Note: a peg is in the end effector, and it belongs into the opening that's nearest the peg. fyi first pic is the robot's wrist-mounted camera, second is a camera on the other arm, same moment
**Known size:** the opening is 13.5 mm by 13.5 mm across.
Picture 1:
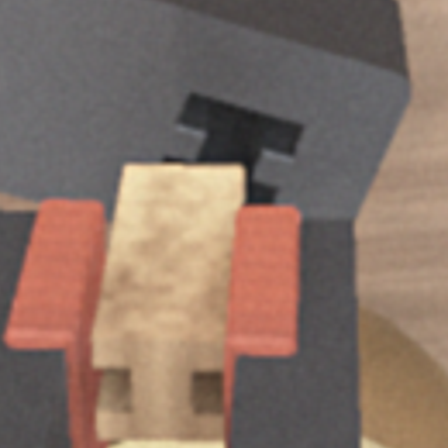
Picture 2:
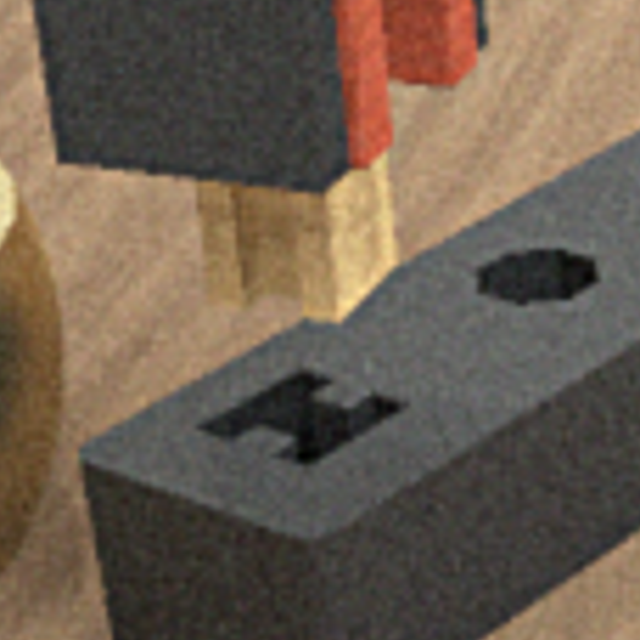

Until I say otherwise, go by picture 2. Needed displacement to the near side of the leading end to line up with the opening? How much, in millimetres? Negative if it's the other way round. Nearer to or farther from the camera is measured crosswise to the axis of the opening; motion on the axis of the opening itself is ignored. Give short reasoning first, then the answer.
Picture 2: leading end at (304,284), opening at (302,415)
Picture 1: leading end at (185,214), opening at (228,158)
Let g be the gap along the axis, d the offset away from picture 2's camera, and s the offset to the right in picture 2
s ≈ 1.8 mm
In picture 2 it looks 11.2 mm out along the axis: 0.89 g + 0.45 d = 11.2
In picture 1 it looks -4.4 mm across the axis (right is positive): -0.86 d - 0.51 s = -4.4
Solving: g = 10.5 mm, d = 4.0 mm
=> +4.0
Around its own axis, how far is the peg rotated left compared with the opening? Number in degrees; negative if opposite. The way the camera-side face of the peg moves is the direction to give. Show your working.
Across its leading end, its midline runs from (240,276) to (368,292)
Matched to the opening, that would run from (253,268) to (356,301)
So it's rolled about 18° right
=> -18
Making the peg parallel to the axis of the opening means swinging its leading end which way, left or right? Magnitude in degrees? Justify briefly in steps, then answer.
Leading end at (304,284)
10 mm back along its center line: (292,177)
If it were straight, that would be at (289,177)
The difference has a component of 2.4 px right
At about 11.68 px/mm, that's 2.4 / 11.68 = 0.2 mm
Its tail end leans asin(0.2 / 10) = 1° that way, so its leading end points left
=> Right, 1°
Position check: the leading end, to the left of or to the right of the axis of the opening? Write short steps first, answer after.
Leading end at (304,284), opening at (302,415)
Gap along the axis ≈ 10.5 mm
Pushed straight in, it lands at (319,392)
Its miss has a component of 19.8 px right
Scale that way ≈ 11.28 px/mm
Offset = 19.8 / 11.28 = 1.8 mm
=> Right
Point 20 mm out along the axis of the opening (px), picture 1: (223,266)
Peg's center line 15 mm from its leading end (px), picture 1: (173,301)
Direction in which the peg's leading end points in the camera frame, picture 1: [0.02, -0.54, 0.84]
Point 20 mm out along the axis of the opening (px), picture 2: (272,204)
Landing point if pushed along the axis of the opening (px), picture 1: (189,160)
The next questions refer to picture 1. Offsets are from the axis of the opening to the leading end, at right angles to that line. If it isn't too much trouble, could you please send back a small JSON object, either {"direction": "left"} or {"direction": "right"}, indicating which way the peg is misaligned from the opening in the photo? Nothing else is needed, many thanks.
{"direction": "left"}
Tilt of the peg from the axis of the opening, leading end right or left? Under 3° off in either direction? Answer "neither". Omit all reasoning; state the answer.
neither
